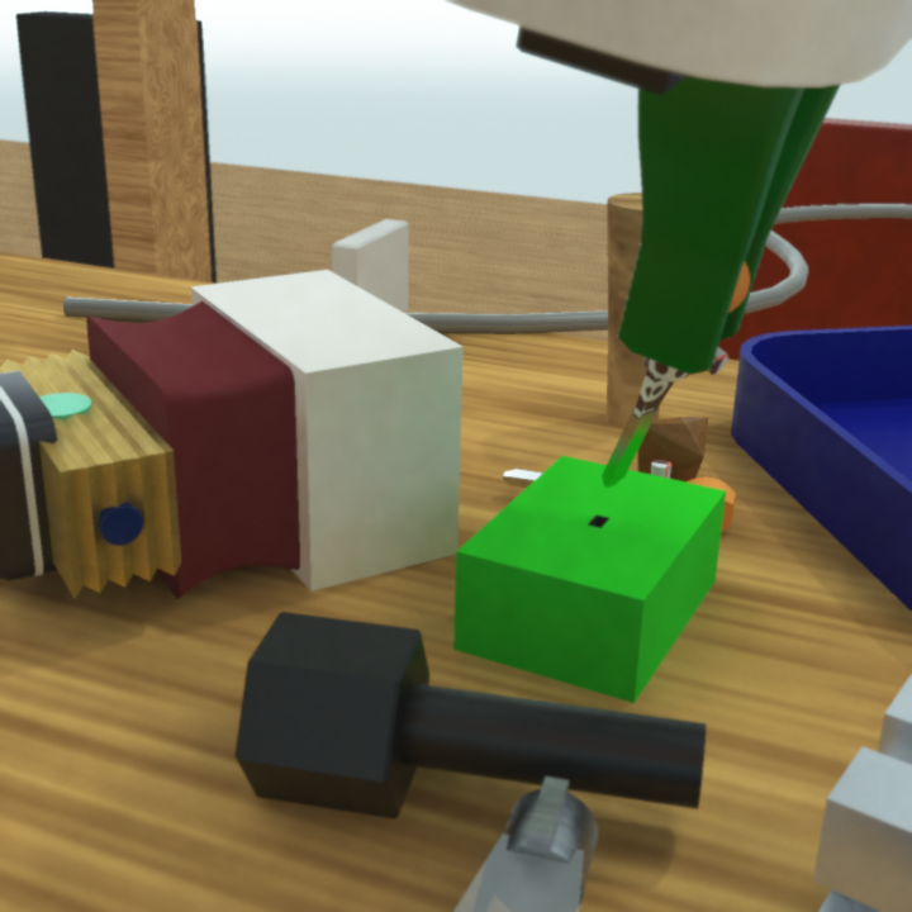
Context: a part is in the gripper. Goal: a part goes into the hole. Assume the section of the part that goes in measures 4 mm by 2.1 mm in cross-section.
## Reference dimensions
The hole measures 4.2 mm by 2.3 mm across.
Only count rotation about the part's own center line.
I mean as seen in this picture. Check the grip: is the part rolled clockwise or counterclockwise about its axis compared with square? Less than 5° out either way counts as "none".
Clockwise
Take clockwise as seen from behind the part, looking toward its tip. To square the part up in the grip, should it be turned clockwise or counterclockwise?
Counterclockwise
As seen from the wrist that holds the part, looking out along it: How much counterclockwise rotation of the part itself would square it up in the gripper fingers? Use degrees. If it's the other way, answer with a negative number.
20
